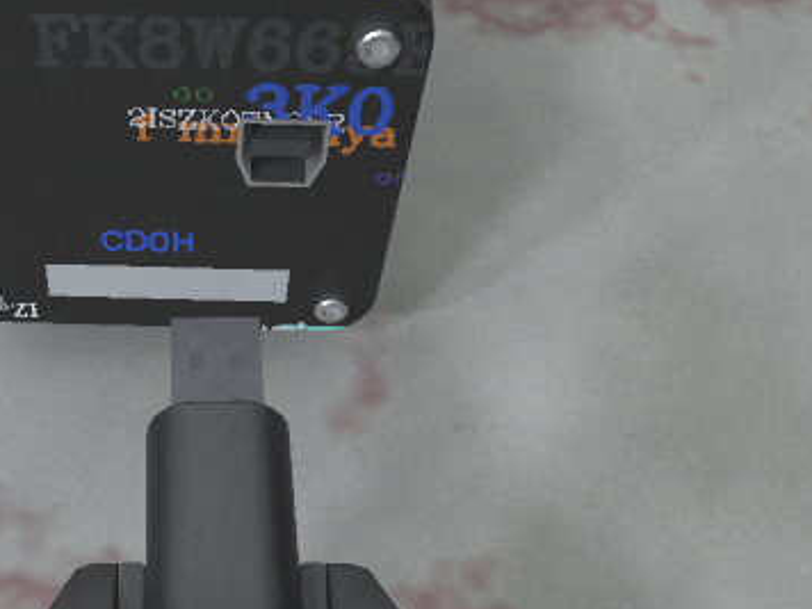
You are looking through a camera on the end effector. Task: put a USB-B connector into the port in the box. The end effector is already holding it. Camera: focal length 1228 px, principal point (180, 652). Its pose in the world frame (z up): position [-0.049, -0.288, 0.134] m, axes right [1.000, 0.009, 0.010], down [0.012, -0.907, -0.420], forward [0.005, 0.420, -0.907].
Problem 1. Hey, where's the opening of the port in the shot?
(281, 153)
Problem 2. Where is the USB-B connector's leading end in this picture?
(213, 345)
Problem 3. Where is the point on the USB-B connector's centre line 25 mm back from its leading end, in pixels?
(221, 563)
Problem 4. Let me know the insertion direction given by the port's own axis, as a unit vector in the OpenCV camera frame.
[0.03, -0.91, 0.42]
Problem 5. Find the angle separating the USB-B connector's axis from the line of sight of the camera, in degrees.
44°
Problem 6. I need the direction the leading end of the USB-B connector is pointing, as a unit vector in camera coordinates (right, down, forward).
[-0.01, -0.85, 0.53]
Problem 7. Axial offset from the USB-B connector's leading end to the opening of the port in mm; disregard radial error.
29.7 mm
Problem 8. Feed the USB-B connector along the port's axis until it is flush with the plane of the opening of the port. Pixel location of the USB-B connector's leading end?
(218, 114)
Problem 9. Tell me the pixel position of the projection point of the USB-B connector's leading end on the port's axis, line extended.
(284, 380)
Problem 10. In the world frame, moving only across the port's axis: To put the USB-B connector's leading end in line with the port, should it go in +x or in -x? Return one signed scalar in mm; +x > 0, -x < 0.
7.0
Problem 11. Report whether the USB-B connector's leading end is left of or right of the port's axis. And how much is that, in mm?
Left, 6.7 mm
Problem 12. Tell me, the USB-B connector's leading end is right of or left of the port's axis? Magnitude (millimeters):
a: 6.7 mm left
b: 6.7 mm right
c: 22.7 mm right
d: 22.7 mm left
a
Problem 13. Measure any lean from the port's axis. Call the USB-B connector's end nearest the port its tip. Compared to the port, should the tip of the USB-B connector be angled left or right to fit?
Right.
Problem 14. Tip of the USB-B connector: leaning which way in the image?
Left
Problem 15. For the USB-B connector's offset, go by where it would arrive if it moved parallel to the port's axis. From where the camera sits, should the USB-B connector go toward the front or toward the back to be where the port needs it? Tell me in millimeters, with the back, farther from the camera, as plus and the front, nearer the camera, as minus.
+5.3 mm
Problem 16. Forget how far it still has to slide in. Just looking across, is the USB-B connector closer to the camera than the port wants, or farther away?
closer
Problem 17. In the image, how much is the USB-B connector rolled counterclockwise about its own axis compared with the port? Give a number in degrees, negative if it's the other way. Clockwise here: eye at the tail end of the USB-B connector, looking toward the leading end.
1
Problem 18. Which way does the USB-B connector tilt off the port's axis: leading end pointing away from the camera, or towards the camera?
Away
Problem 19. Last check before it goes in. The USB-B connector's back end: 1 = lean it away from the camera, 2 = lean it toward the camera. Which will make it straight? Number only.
1
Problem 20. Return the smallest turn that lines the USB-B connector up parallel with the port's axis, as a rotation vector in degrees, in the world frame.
[7, 0, -2]
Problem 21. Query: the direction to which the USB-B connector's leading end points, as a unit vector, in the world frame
[-0.02, 0.99, -0.12]
